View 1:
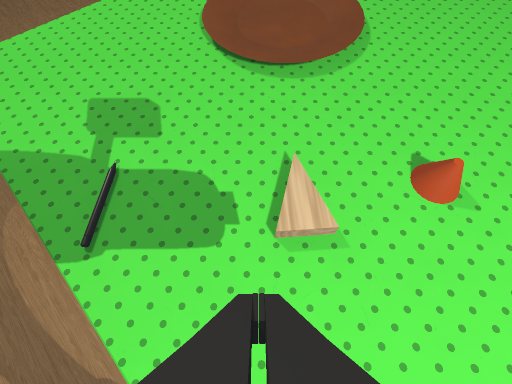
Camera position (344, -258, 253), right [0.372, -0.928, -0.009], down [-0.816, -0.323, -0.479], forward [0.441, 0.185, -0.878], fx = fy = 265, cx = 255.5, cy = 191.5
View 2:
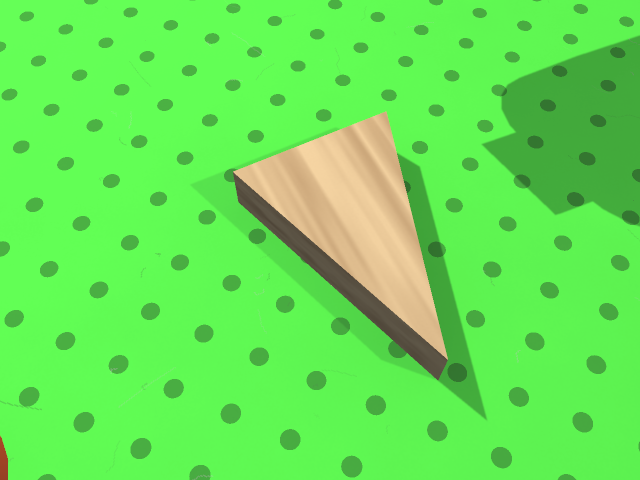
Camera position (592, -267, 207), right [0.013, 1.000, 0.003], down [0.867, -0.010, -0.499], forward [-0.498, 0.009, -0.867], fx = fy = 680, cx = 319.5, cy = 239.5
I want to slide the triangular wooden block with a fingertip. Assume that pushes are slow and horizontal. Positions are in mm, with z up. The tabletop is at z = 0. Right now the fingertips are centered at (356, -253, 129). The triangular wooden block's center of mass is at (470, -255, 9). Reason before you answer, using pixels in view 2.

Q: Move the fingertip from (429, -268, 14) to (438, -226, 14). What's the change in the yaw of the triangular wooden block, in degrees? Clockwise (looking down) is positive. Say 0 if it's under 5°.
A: Center of mass: (350, 220)
Path: (311, 117) to (428, 135)
Looking along the push, its line passes 38 mm left of the center of mass.
Pushing on the left turns it clockwise.
Answer: 23
